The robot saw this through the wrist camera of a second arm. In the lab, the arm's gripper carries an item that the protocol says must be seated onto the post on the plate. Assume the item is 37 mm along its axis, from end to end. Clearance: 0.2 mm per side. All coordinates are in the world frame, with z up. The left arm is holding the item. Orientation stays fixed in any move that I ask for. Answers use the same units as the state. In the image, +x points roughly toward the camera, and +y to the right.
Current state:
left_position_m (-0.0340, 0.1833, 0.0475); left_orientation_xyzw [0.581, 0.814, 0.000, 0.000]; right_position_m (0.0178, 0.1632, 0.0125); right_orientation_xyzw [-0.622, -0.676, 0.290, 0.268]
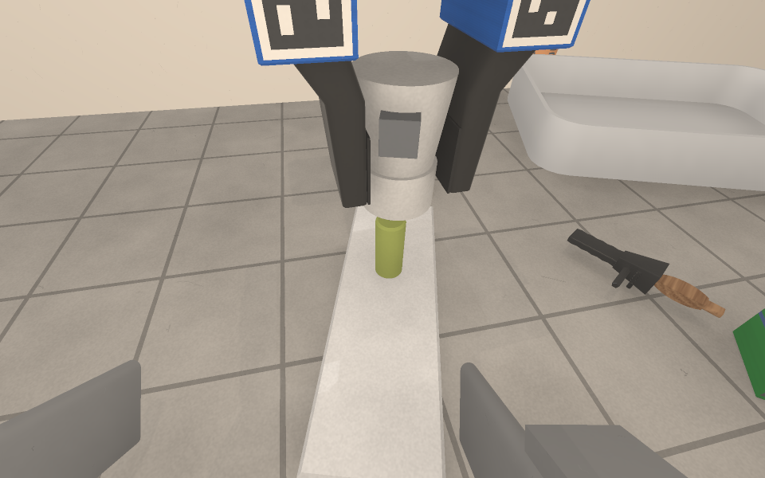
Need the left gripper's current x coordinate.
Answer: -0.0340 m
